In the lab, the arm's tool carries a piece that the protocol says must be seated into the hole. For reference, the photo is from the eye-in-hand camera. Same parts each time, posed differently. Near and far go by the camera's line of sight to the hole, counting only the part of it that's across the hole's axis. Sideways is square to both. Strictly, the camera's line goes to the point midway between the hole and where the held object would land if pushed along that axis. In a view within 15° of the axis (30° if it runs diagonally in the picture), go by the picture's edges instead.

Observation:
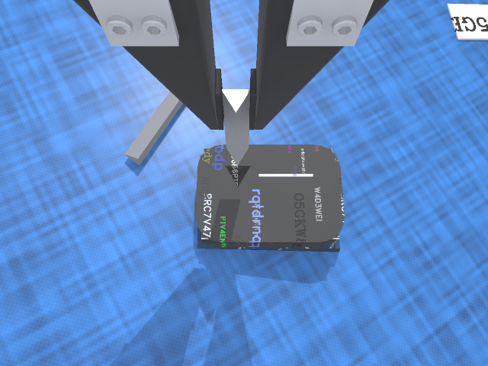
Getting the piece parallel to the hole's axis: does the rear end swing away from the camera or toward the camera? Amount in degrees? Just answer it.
0°
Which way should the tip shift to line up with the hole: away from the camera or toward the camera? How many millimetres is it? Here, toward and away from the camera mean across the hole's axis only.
0.0 mm
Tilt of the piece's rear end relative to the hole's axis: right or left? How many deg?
0°
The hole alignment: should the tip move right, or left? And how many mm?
0.0 mm
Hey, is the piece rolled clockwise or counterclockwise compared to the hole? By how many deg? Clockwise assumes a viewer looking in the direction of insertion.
0°

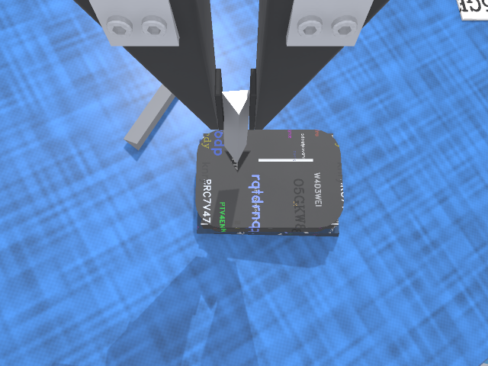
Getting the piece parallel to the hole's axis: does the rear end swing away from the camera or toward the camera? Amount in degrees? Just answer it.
1° toward
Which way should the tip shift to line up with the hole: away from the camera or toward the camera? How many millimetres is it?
5.2 mm away
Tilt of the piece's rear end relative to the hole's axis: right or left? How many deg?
1° right
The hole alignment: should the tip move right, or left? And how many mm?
0.8 mm right
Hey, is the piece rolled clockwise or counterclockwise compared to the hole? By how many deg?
5° counterclockwise

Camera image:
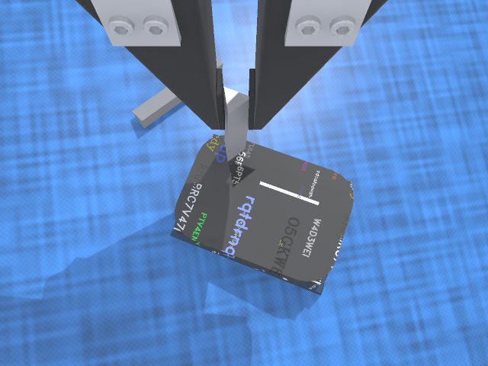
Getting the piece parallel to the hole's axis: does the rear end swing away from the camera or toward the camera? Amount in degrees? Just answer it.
1° away
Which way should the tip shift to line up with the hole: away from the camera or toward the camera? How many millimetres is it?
11.4 mm toward
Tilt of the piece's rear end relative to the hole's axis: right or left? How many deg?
3° right
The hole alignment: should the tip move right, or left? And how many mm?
2.3 mm right
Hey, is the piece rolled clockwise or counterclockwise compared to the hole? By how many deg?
1° clockwise

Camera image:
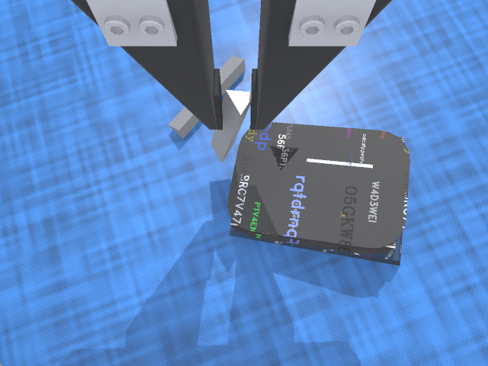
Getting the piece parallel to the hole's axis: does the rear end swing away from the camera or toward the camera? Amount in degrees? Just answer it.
12° away
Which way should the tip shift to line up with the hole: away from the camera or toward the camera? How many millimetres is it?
15.4 mm toward
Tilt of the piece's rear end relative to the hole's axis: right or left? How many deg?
19° right
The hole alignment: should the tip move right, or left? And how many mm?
28.4 mm right
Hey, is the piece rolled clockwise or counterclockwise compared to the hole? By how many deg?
11° counterclockwise

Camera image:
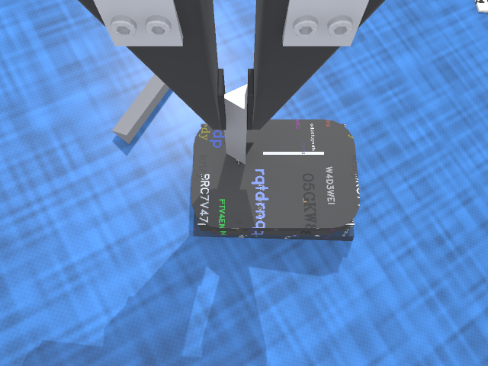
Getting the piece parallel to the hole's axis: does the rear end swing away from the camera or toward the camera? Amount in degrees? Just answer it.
0°
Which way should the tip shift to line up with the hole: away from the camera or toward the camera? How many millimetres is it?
2.0 mm away
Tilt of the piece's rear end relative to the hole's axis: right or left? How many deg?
0°
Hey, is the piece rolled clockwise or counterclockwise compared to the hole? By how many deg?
27° counterclockwise

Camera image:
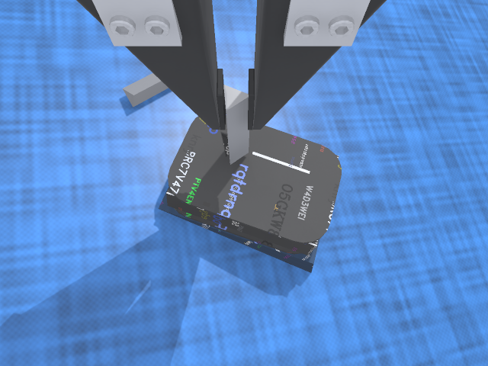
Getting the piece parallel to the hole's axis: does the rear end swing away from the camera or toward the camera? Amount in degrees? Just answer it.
10° away
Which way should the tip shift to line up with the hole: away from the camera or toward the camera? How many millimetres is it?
7.3 mm away
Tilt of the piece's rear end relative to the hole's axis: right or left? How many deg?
5° left
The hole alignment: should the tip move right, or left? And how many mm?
3.3 mm left
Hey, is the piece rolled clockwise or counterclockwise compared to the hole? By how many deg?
6° clockwise

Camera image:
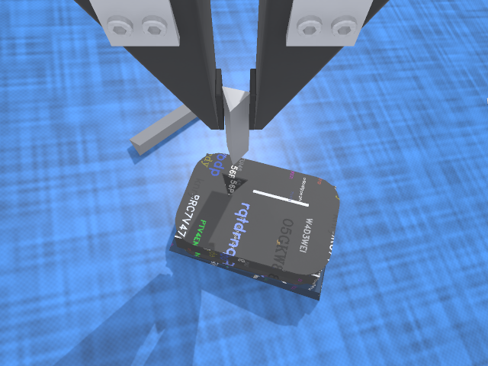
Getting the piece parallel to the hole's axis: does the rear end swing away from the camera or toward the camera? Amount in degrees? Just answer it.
12° away
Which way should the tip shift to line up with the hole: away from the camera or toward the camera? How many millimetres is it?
4.6 mm toward
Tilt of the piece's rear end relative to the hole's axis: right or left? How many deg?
2° left
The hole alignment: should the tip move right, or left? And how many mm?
1.1 mm left
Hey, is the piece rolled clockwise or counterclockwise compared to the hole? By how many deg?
2° counterclockwise

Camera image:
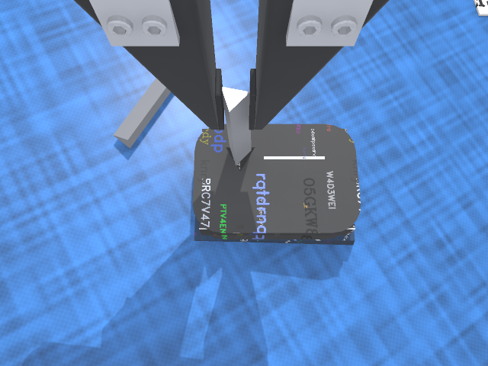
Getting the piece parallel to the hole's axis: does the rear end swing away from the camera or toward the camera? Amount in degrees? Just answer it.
0°
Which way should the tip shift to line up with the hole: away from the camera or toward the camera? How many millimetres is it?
0.1 mm toward
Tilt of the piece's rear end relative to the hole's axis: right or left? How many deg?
2° left
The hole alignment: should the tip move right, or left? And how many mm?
0.8 mm right
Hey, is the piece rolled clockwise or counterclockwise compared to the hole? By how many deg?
13° clockwise
